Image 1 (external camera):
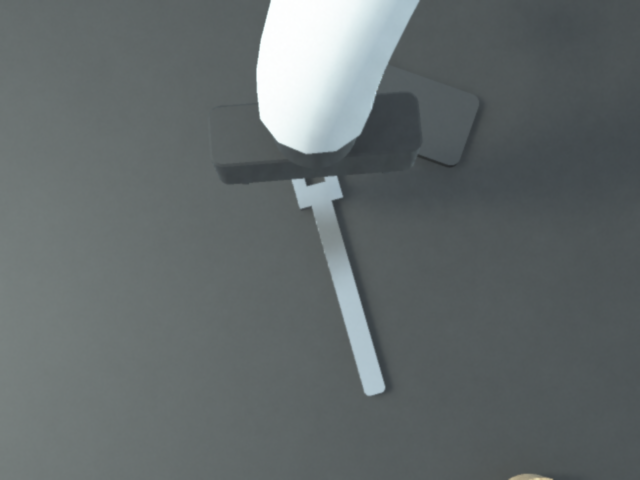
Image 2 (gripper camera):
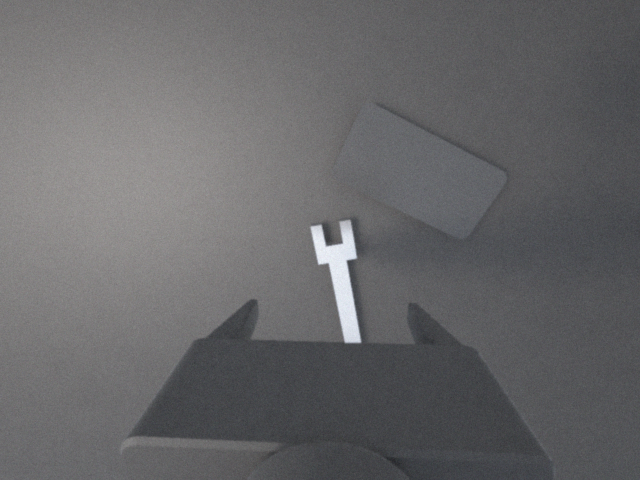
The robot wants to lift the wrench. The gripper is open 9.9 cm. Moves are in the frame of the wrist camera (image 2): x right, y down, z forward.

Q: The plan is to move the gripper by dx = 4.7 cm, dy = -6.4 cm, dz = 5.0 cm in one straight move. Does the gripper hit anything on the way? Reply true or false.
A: false

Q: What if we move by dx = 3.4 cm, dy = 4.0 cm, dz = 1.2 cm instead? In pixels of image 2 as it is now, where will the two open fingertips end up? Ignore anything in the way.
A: [309, 360] and [450, 365]

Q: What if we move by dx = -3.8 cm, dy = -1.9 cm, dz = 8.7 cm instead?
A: [238, 267] and [339, 269]
